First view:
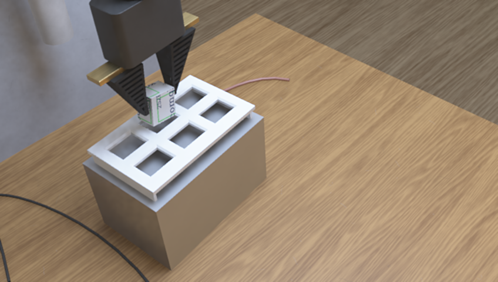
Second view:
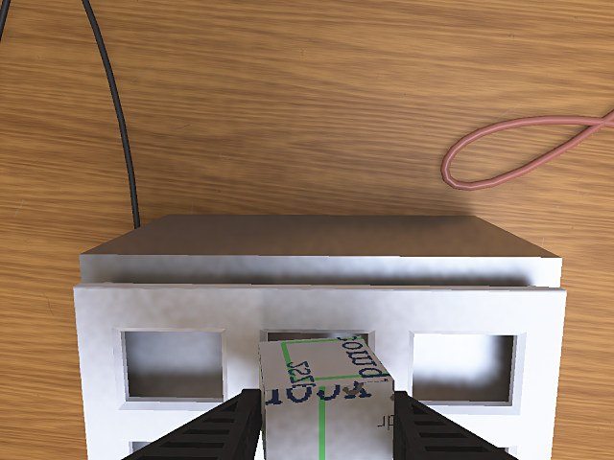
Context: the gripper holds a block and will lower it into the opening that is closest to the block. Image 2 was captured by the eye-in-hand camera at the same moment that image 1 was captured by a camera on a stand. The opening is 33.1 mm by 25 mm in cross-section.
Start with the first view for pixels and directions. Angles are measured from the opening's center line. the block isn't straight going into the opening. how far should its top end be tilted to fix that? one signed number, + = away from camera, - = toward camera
-9°
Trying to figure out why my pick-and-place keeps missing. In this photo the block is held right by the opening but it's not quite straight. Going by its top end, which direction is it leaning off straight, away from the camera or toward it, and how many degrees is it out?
Away from the camera, 9°
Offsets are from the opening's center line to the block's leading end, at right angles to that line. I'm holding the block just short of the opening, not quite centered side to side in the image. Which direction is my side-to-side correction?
Rightward.
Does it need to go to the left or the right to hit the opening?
right
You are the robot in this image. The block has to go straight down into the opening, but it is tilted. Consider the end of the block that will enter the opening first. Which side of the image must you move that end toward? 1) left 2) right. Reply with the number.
2
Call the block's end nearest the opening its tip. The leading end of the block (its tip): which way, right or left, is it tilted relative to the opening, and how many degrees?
Left, 7°
